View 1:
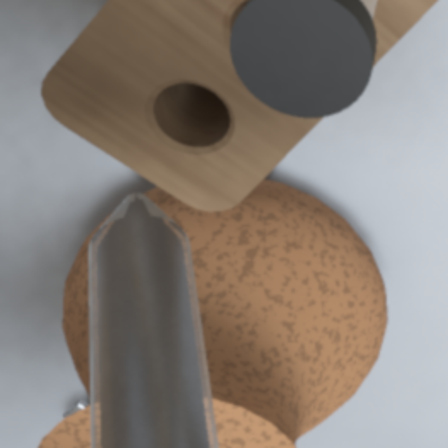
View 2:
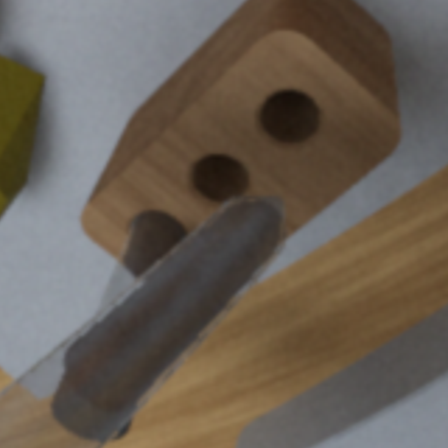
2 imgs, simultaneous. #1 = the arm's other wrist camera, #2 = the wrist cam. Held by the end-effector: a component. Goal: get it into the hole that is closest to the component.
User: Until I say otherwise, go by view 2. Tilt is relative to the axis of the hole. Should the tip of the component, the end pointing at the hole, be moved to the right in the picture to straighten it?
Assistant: No

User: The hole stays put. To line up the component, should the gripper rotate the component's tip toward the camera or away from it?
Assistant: Rotate the tip 8° toward the camera.

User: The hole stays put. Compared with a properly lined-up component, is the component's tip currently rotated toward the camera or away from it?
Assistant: The tip is rotated 8° away from the camera.

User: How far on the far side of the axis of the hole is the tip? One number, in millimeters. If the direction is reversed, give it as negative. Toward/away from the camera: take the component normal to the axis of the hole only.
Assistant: 0

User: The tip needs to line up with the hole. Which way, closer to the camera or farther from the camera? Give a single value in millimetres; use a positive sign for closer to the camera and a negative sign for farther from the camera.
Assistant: 0
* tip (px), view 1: (136, 201)
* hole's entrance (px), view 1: (190, 118)
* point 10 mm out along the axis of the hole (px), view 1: (176, 139)
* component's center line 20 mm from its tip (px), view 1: (143, 283)
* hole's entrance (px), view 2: (289, 119)
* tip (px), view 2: (276, 203)
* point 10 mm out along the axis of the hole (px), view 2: (286, 141)
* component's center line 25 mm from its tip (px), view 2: (220, 260)
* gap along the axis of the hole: 34 mm
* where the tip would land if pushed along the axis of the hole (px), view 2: (289, 119)
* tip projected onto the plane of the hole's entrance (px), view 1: (191, 118)
